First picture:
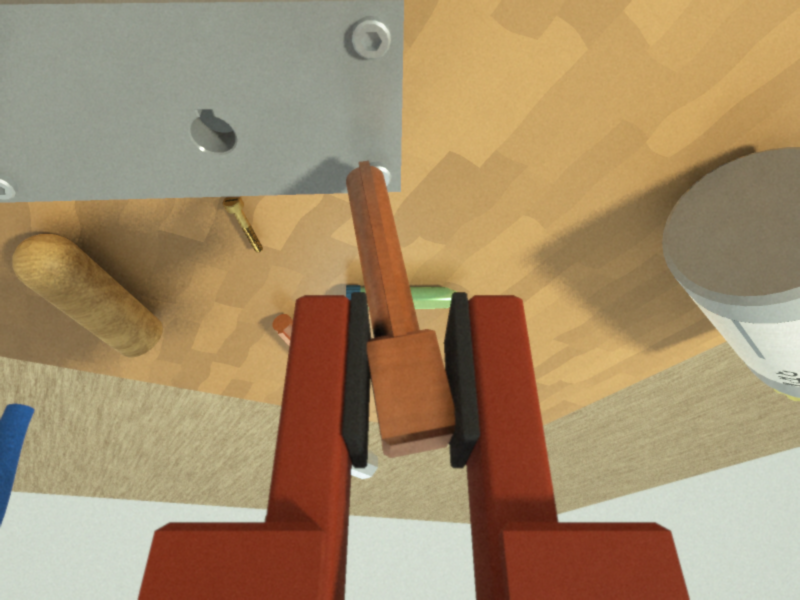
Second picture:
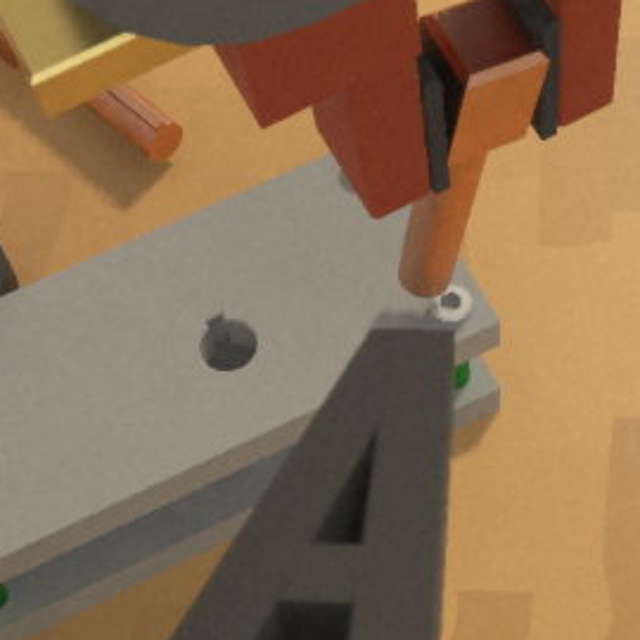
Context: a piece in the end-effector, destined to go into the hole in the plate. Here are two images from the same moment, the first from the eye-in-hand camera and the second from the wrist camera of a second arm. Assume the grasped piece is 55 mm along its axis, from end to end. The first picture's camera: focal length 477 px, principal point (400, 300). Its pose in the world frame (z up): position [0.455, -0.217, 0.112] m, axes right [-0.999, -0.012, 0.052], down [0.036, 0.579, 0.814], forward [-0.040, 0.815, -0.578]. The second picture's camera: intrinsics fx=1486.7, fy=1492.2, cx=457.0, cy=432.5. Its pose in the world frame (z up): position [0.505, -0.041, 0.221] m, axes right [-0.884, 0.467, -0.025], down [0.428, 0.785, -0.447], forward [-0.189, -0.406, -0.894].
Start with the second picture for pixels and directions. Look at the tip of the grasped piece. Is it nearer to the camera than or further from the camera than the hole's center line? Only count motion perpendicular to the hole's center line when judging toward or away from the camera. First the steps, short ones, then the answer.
The second picture: tip at (424, 274), hole at (227, 345)
The first picture: tip at (365, 179), hole at (212, 135)
Let g be the gap along the axis, d the offset away from the second picture's camera, and s the offset to the right in the second picture
s ≈ 30.8 mm
In the second picture it looks 1.2 mm out along the axis: 0.52 g + 0.85 d - 0.11 s = 1.2
In the first picture it looks -2.6 mm out along the axis: 0.63 g - 0.76 d - 0.17 s = -2.6
Solving: g = 6.2 mm, d = 1.6 mm
So: Further

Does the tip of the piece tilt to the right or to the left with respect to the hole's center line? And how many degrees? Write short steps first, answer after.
Tip at (424, 274)
50 mm back along its center line: (479, 59)
If it were straight, that would be at (405, 44)
The difference has a component of 68.8 px to the right
At about 8.43 px/mm, that's 68.8 / 8.43 = 8.2 mm
Its tail end leans asin(8.2 / 50) = 9° that way, so its tip points to the left
So: 9° left

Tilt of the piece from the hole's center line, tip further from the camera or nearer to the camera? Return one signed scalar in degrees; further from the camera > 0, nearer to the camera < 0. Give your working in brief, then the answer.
Tip at (424, 274)
50 mm back along its center line: (479, 59)
If it were straight, that would be at (405, 44)
The difference has a component of 23.6 px nearer to the camera
At about 6.69 px/mm, that's 23.6 / 6.69 = 3.5 mm
Its tail end leans asin(3.5 / 50) = 4° that way, so its tip points further from the camera
So: +4

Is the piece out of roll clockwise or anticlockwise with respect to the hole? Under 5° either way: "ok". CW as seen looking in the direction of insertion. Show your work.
Across its tip, its midline runs from (401, 284) to (447, 265)
Matched to the hole, that would run from (400, 283) to (448, 265)
So it's rolled about 1° anticlockwise
So: ok

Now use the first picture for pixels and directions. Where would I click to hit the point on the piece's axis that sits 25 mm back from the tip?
(386, 281)

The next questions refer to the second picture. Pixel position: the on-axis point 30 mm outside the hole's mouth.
(190, 231)

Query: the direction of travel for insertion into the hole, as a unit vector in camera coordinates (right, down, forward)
[0.03, 0.45, 0.89]

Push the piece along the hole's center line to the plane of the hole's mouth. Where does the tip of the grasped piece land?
(426, 297)

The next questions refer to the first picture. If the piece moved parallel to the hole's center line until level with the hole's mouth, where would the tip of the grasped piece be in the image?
(364, 160)

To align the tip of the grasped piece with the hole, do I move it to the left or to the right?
Left

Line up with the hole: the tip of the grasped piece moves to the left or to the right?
Left
